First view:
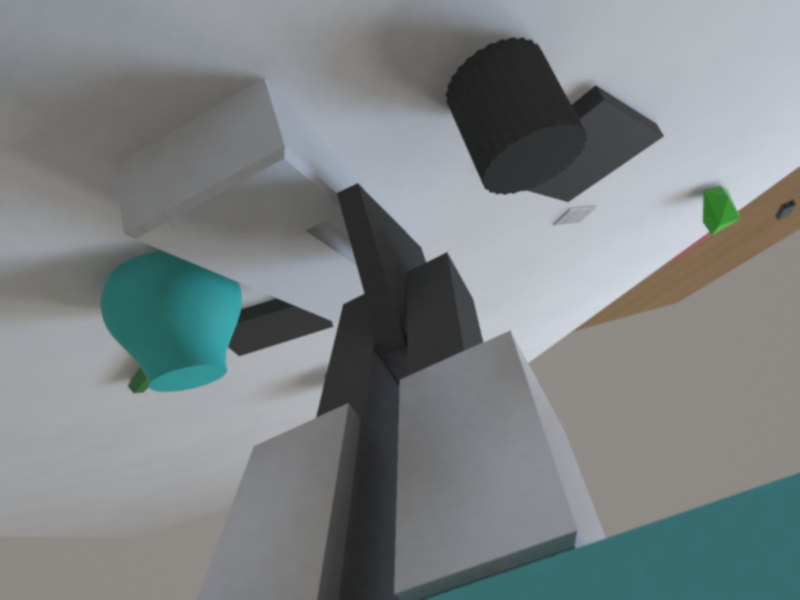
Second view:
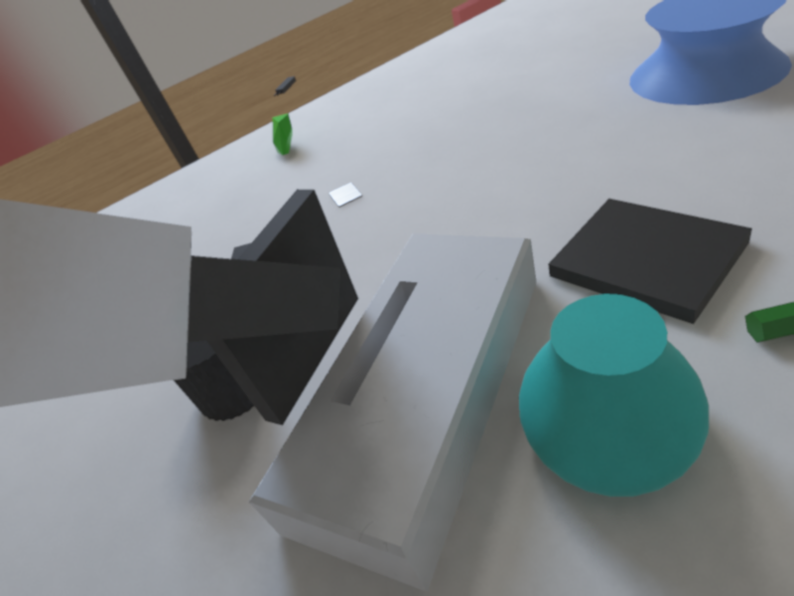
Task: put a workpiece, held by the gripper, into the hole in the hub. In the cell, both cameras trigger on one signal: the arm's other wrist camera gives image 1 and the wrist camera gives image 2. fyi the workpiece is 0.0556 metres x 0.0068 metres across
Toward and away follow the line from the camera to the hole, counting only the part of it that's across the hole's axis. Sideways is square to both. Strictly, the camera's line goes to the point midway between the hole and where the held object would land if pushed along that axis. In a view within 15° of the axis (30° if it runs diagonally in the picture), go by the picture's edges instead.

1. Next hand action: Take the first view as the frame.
Tilt the workpiece's rear end 3 degrees right, pivoting on its leading end. Move the workpiece 13.3 mm left and 17.2 mm to the far side. Then push it straight in.
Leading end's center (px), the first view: [384, 223]
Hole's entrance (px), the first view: [353, 253]
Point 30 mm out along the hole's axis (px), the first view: [378, 329]
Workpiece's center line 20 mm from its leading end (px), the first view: [401, 278]
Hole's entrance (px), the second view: [377, 336]
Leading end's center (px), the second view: [316, 355]
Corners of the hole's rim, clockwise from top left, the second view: [399, 280], [418, 282], [350, 405], [329, 401]
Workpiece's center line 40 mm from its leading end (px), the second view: [269, 268]
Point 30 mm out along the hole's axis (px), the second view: [349, 271]
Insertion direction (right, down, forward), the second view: [0.27, 0.72, 0.64]
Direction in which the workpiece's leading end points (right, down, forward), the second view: [0.24, 0.70, 0.67]
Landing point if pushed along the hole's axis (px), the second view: [318, 358]
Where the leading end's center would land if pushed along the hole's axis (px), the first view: [383, 218]
